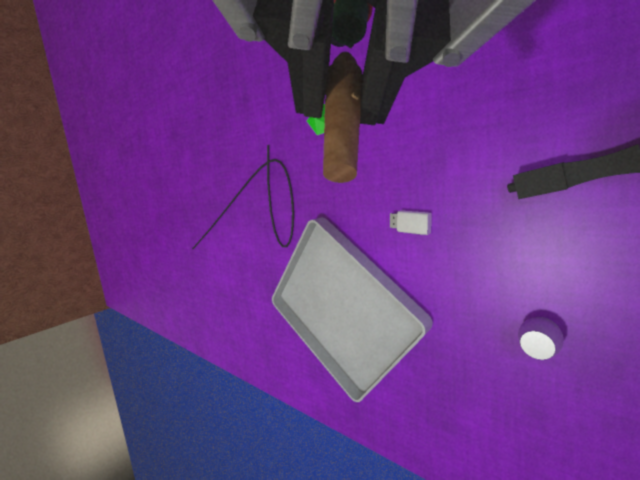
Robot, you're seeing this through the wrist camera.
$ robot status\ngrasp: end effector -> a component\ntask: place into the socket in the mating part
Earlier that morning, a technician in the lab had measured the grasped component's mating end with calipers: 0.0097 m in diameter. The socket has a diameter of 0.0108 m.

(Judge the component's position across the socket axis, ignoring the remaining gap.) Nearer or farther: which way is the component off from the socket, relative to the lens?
Farther
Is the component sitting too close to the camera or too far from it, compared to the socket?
Too far
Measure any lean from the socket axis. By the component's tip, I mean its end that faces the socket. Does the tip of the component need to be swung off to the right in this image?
Yes.
